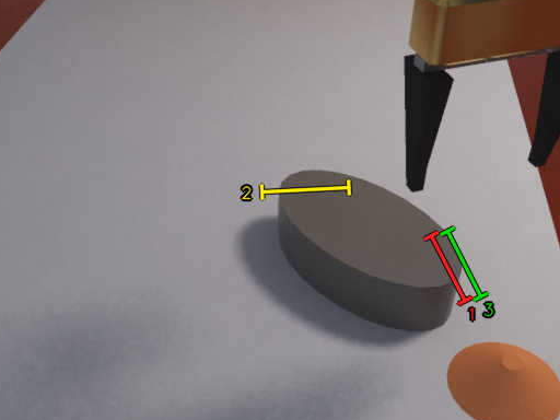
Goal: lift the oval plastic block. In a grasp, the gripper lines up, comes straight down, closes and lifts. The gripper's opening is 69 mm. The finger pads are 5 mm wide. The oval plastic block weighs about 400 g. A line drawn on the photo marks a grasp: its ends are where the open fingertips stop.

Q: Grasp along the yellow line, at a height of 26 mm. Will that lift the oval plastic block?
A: No.
